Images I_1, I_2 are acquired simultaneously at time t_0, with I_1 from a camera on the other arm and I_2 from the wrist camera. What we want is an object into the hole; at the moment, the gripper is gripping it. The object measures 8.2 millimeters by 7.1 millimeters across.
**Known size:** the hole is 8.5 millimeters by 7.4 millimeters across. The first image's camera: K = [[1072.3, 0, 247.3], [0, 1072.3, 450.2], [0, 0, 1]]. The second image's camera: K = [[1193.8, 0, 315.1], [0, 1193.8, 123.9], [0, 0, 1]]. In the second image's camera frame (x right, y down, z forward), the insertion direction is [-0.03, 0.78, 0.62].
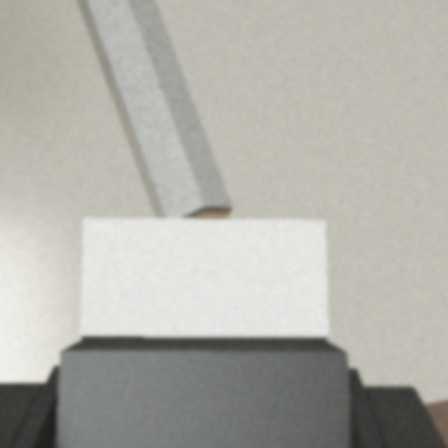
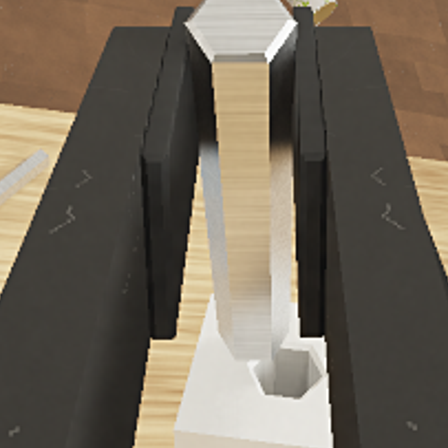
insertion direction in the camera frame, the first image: [0.01, 0.97, -0.23]
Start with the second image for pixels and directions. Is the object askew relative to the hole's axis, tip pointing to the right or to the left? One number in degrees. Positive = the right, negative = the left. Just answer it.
0
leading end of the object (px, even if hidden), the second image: x=253, y=333
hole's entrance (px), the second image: x=287, y=369
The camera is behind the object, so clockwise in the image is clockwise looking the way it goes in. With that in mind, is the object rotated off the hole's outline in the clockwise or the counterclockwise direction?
It's rotated off in the counterclockwise direction.
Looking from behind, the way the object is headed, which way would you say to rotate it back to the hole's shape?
Clockwise.
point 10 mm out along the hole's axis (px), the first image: x=205, y=177
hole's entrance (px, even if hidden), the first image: x=205, y=269
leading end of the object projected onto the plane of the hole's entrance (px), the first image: x=199, y=284
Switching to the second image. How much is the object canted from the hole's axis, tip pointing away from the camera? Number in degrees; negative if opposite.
20
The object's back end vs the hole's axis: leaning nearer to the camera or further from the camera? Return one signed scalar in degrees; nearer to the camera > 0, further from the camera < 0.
20
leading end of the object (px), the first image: x=199, y=227
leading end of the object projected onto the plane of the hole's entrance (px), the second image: x=254, y=369
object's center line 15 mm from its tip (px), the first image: x=152, y=101
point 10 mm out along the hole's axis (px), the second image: x=288, y=311
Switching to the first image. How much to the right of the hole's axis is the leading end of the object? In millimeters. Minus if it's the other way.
-0.6
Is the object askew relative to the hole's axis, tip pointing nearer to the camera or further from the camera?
further
